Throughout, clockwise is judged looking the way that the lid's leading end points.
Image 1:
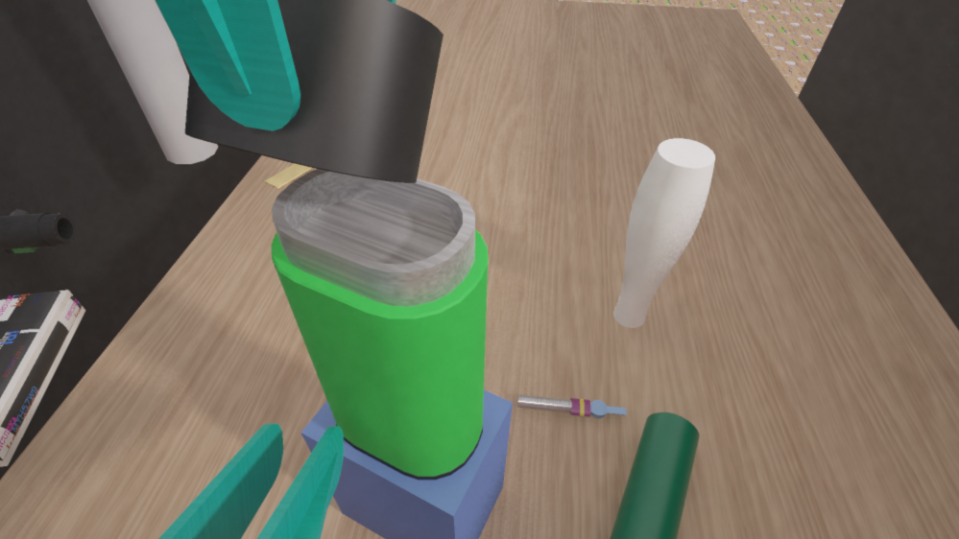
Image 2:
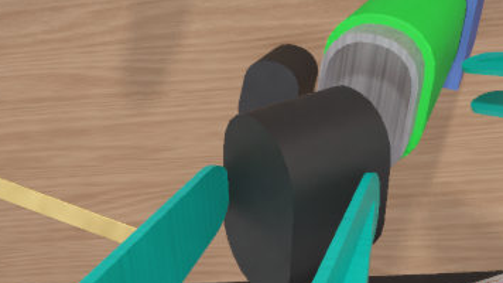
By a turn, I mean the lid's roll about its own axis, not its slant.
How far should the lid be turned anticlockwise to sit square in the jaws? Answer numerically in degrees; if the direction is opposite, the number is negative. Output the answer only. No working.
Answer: 8

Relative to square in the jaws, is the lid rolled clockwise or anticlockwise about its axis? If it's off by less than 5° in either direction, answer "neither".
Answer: Clockwise
